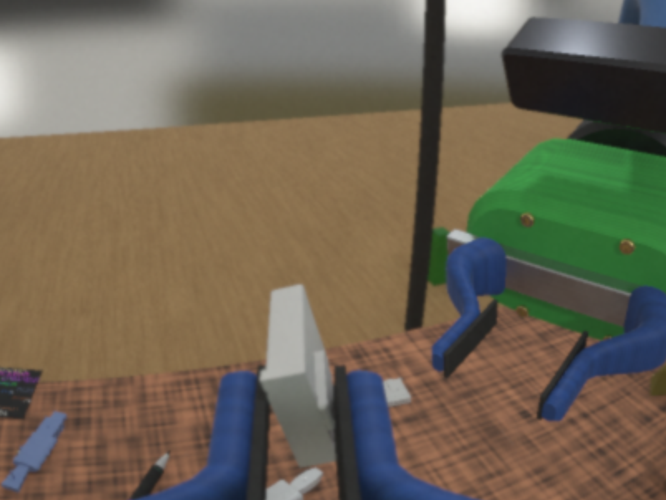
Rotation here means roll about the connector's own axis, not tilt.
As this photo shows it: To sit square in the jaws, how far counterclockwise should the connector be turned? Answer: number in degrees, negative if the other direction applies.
-15
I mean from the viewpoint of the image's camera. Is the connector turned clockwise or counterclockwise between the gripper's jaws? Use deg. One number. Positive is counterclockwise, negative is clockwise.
15
